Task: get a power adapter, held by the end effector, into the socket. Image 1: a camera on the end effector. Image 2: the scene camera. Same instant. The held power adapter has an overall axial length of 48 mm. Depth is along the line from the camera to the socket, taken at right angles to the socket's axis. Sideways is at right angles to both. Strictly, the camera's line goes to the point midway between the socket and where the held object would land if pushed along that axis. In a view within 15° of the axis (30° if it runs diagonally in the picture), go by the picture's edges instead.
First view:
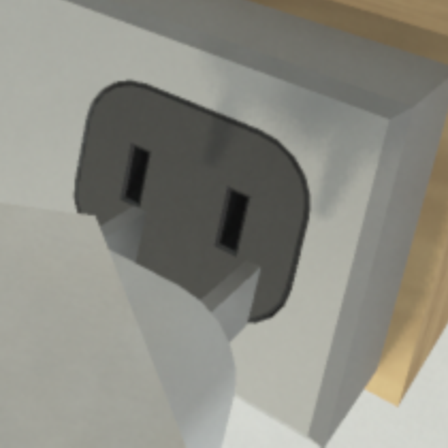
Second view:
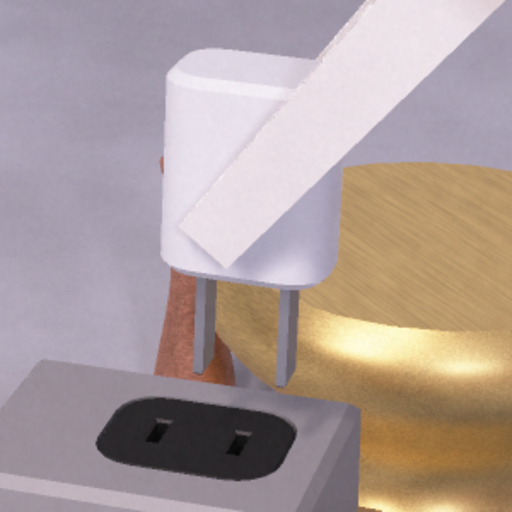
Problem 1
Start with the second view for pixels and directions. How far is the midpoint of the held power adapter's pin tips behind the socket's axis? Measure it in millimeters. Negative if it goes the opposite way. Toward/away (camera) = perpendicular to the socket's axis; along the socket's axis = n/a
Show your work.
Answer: The second view: leading end at (244, 373), socket at (197, 436)
The first view: leading end at (190, 261), socket at (182, 198)
Let g be the gap along the axis, d the offset away from the second view's camera, and s the offset to the right in the second view
s ≈ 6.9 mm
In the second view it looks 9.4 mm out along the axis: 0.88 g + 0.47 d = 9.4
In the first view it looks 5.6 mm across the axis (down is positive): -0.8 d + 0.6 s = 5.6
Solving: g = 11.7 mm, d = -1.8 mm
Answer: -1.8
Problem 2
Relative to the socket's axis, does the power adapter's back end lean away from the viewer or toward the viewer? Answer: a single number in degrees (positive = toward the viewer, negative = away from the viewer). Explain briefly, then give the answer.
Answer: If it were straight, the power adapter would be seen about 63° from end-on
It's seen about 65° from end-on
Its back end leans 65 - 63 = 2° away from the viewer, so its leading end points toward the viewer
Answer: -2
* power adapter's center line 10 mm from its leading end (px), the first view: (142, 299)
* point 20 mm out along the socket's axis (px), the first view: (86, 260)
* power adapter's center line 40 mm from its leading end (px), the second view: (255, 120)
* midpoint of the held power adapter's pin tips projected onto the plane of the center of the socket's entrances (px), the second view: (242, 443)
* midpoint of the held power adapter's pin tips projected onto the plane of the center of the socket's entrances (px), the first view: (238, 223)
